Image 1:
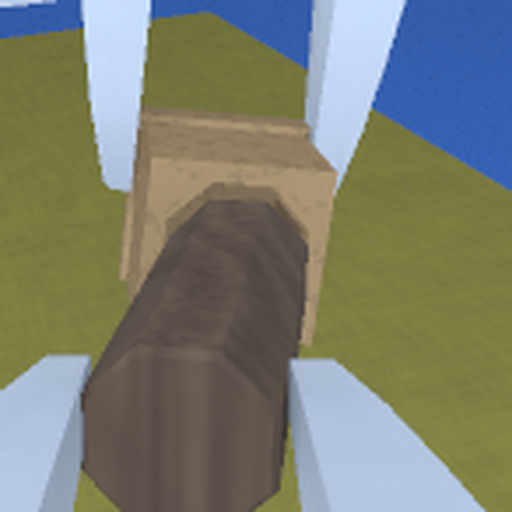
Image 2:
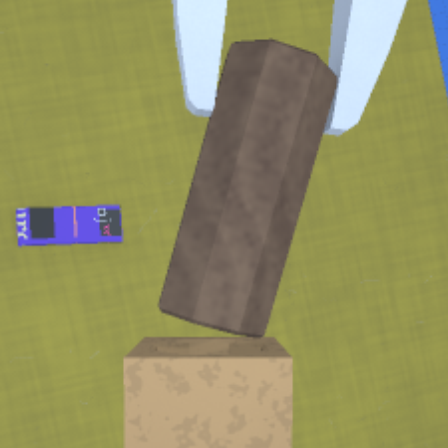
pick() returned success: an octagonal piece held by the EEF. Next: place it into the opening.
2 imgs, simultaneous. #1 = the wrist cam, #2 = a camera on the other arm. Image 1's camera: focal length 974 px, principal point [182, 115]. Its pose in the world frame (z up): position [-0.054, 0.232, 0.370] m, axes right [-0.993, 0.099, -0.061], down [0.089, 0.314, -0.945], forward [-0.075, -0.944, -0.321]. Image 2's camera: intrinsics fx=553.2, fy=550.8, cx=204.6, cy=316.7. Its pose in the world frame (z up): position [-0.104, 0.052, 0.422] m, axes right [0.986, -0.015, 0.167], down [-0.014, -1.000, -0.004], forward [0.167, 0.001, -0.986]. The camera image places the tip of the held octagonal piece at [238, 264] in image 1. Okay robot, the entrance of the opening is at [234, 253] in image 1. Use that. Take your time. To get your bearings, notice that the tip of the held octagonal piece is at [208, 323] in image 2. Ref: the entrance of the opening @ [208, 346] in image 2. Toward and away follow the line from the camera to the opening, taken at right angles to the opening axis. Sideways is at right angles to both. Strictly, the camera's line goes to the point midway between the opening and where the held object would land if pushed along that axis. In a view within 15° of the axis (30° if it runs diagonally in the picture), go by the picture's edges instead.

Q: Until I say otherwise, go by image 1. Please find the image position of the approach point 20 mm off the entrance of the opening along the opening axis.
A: [249, 291]
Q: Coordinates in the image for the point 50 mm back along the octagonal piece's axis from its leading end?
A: [200, 377]
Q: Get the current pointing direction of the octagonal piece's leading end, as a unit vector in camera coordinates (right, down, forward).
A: [0.18, -0.21, 0.96]
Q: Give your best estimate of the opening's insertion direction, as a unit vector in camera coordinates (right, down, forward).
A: [-0.09, -0.23, 0.97]
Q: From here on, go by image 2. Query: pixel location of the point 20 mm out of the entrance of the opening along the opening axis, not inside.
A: [208, 272]
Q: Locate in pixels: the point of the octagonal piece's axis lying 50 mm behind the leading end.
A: [259, 142]
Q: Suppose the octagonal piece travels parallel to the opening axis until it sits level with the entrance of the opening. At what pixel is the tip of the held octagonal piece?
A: [208, 346]
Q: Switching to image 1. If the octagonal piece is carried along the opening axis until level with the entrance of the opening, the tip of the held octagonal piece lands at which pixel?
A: [234, 253]
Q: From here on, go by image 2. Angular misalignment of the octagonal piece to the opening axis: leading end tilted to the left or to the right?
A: left
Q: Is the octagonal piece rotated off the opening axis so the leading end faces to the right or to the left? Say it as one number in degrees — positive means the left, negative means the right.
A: +16
